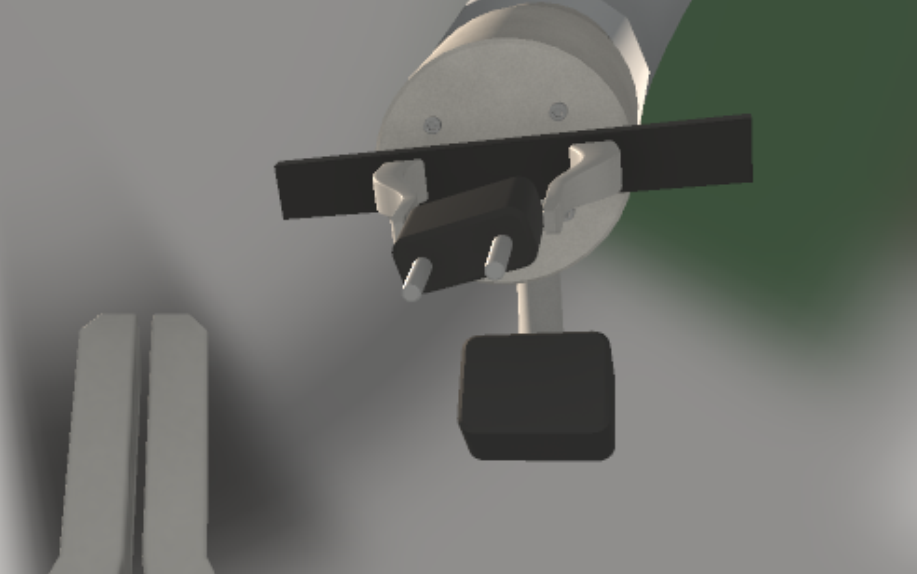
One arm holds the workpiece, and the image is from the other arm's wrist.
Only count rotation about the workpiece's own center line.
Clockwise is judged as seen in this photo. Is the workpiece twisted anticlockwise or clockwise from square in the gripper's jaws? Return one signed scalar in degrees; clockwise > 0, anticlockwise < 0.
-13
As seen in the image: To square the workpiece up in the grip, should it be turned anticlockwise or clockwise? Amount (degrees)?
clockwise, 13°
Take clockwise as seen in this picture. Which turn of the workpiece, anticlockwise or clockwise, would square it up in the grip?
clockwise
